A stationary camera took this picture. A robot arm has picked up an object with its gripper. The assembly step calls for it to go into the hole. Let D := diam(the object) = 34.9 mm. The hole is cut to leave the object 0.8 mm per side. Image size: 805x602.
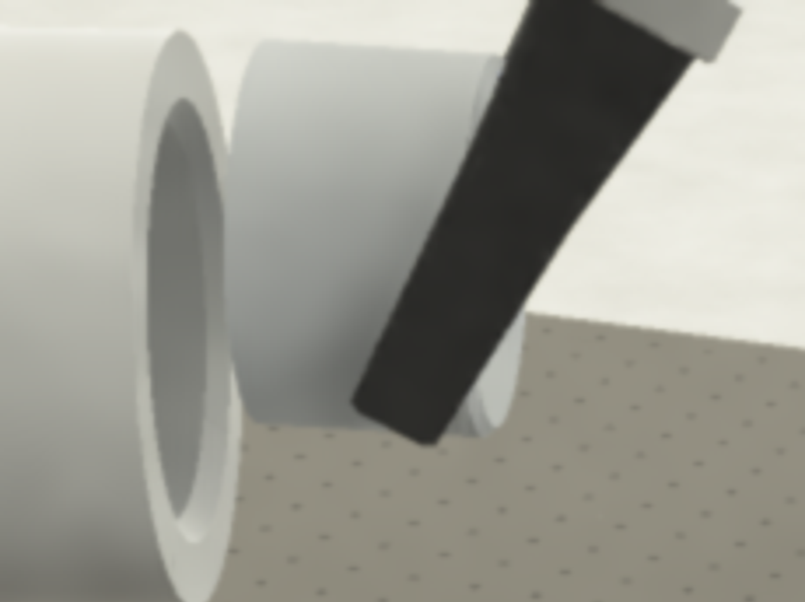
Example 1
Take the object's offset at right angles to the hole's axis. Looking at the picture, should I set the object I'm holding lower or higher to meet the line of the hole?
lower
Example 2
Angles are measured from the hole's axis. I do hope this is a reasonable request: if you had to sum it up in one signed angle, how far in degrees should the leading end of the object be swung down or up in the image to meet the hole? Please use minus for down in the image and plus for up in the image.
-3°
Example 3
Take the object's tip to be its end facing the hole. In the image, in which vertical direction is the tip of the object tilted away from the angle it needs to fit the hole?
Up
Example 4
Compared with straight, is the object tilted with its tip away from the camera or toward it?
It's tilted with its tip away from the camera.
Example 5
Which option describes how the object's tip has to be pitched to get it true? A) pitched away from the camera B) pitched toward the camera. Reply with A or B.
B
